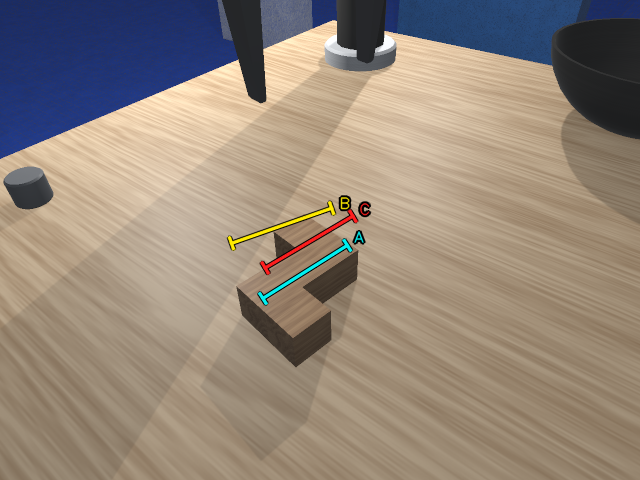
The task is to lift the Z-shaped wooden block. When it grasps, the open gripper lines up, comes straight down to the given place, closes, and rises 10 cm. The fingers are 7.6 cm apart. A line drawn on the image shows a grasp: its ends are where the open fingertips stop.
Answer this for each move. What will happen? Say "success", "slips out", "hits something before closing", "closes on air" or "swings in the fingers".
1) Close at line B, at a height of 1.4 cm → closes on air
